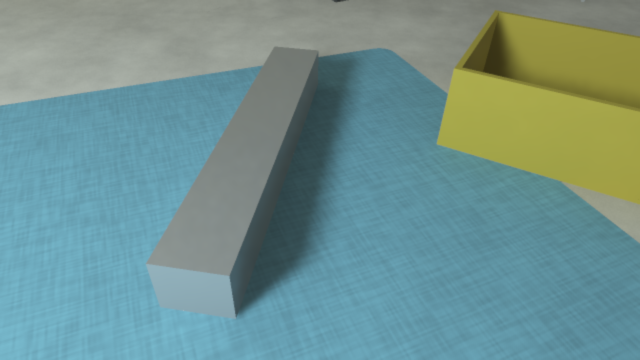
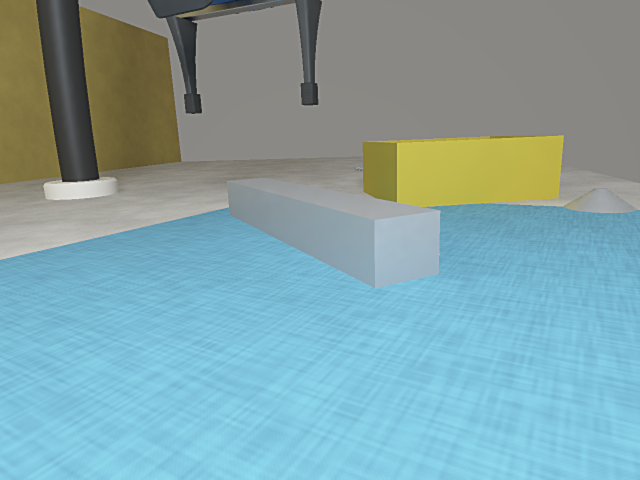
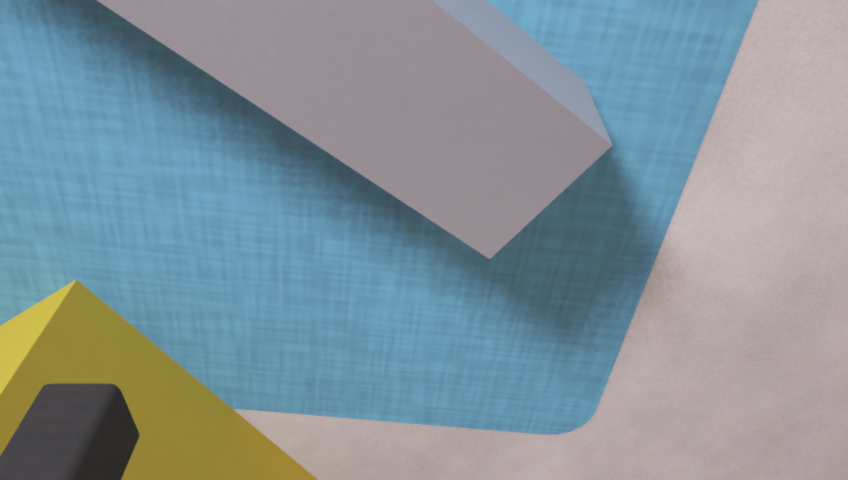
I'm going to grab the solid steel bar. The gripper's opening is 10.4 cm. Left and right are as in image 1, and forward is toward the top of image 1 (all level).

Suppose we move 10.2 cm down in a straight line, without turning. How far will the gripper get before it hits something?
About 9.2 cm
